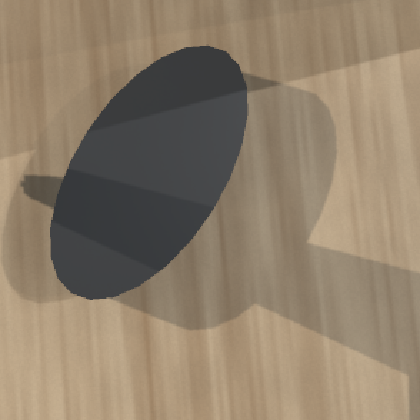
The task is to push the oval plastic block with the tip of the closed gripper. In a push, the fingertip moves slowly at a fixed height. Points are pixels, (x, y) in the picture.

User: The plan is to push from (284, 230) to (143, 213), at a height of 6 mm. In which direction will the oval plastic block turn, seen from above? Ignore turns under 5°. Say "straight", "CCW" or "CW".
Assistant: CW
